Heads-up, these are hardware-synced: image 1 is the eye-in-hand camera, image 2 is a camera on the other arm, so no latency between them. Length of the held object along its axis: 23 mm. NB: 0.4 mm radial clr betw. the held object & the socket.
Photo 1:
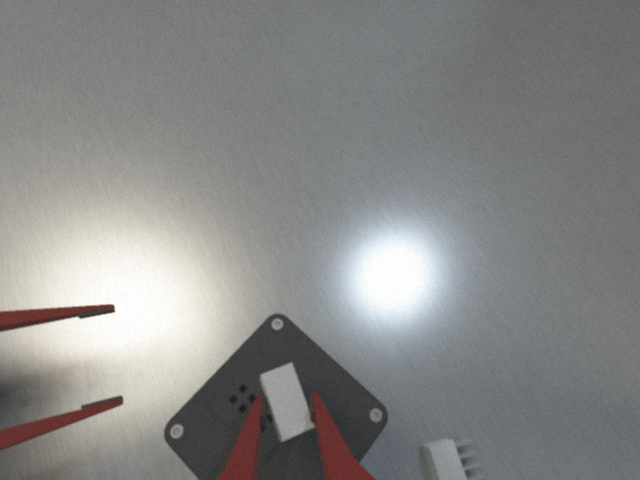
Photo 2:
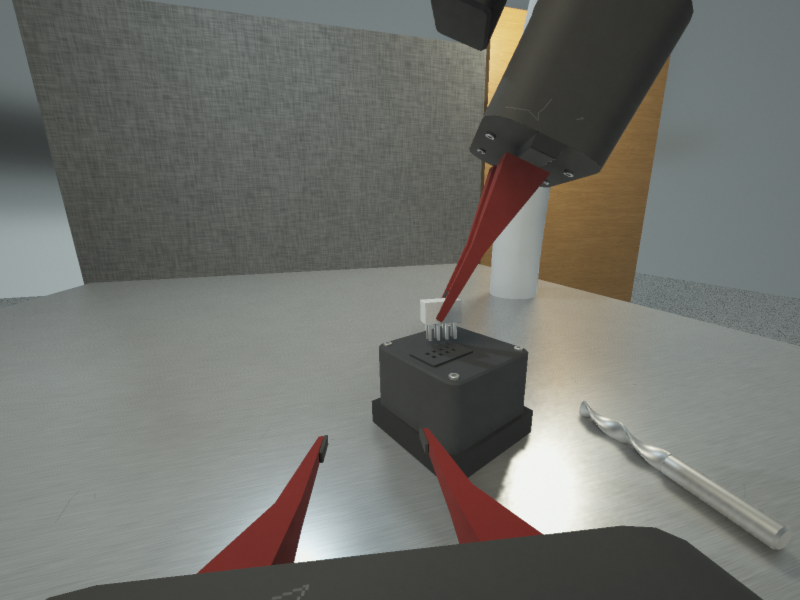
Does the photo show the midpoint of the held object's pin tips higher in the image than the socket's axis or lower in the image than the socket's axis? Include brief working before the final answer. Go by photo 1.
Leading end at (282, 405), socket at (252, 408)
Gap along the axis ≈ 3.3 mm
Pushed straight in, it lands at (282, 405)
Its miss has a component of 2.5 px toward the top of the picture
Scale that way ≈ 2.84 px/mm
Offset = 2.5 / 2.84 = 0.9 mm
So: Higher
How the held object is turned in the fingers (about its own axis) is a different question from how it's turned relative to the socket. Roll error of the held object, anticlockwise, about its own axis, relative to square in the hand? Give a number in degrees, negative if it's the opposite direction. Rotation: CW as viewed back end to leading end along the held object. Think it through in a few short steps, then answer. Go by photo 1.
Across its leading end, its midline runs from (275, 383) to (290, 428)
Square in the fingers, that would run from (281, 382) to (283, 430)
So it's rolled about 18° anticlockwise
So: 18
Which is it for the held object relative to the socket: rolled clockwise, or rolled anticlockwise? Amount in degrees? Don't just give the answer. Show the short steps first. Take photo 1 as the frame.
Across its leading end, its midline runs from (275, 383) to (290, 428)
Matched to the socket, that would run from (266, 389) to (298, 421)
So it's rolled about 27° clockwise
So: 27 deg clockwise
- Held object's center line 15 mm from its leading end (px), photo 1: (285, 402)
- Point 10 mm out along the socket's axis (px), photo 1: (249, 407)
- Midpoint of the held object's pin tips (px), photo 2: (441, 338)
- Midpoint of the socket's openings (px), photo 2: (441, 351)
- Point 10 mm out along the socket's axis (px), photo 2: (441, 334)
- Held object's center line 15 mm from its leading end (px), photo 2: (440, 313)
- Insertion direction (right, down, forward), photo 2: [0.01, 0.97, 0.24]
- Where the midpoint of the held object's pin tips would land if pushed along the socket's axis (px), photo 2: (441, 343)
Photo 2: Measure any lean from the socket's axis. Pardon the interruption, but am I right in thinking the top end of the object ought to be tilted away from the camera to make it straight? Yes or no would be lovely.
No
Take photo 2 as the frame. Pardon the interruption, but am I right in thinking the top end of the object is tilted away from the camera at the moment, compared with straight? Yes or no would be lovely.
Yes
